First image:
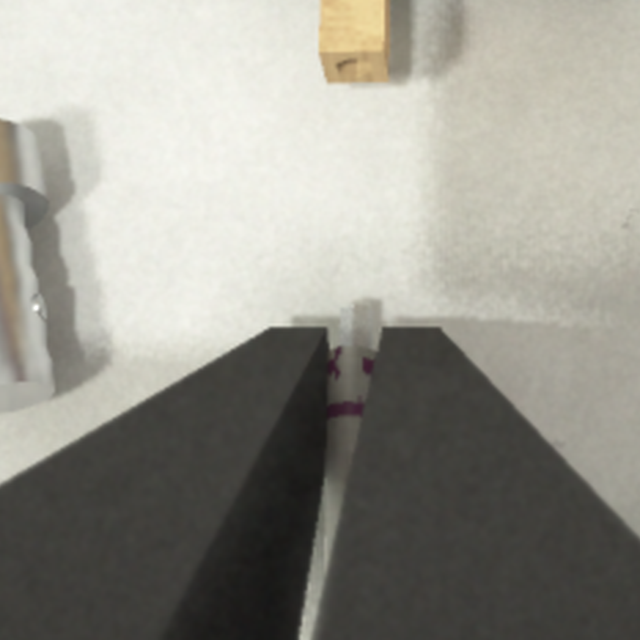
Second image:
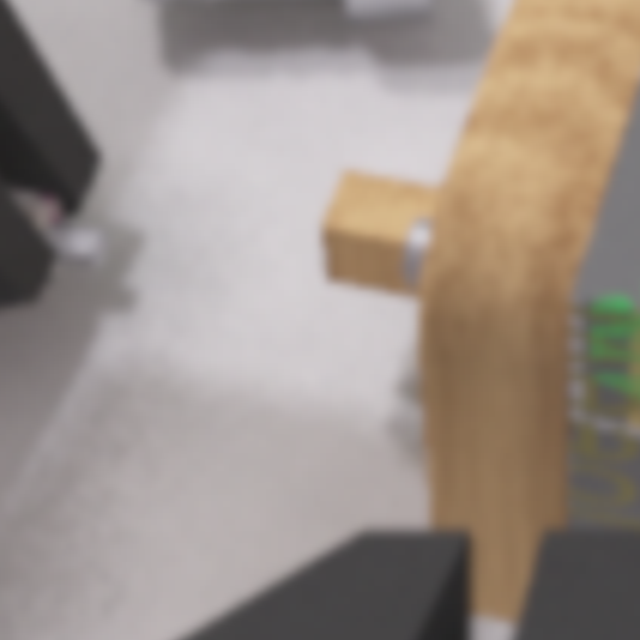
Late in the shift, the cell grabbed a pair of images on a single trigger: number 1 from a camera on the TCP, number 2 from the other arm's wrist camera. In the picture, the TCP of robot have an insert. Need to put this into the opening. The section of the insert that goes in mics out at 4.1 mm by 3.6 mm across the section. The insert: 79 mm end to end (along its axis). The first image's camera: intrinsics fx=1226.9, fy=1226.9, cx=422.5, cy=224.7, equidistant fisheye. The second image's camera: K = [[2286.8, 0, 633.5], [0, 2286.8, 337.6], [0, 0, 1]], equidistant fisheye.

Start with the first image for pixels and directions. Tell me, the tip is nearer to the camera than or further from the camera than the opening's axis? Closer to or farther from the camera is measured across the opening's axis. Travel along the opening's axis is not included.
further
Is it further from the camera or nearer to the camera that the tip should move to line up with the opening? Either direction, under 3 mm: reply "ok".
nearer
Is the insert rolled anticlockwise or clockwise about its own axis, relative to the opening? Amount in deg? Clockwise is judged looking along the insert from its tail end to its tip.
Unclear from this view: probably between 11° clockwise and 26° anticlockwise. I'd look again from closer, or from another side.
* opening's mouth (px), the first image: (354,67)
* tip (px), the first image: (356,309)
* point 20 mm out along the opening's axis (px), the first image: (350,227)
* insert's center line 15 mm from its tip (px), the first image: (354,434)
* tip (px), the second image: (100,250)
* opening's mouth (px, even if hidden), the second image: (334,225)
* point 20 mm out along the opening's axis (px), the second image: (141,188)
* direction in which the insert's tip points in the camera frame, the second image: [0.97, 0.19, -0.12]
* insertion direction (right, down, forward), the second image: [0.97, 0.19, -0.12]
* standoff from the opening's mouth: 26 mm
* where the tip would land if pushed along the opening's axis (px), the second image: (343,298)
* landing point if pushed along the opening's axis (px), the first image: (360,108)
